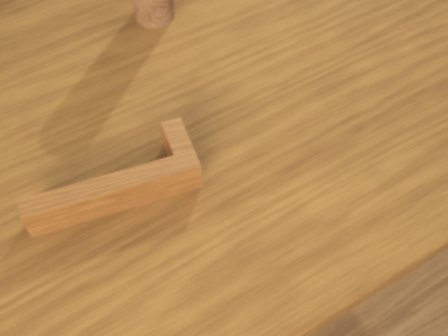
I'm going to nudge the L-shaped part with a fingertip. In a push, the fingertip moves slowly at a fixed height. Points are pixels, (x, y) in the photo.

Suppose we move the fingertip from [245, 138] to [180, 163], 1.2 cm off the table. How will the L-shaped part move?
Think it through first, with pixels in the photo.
In the photo, it goes mostly left.
The center of mass is at [127, 183].
The push's line passes through the center of mass.
Pushing left, through the center of mass, slides it with almost no turn.
Answer: It slides along with almost no turn.
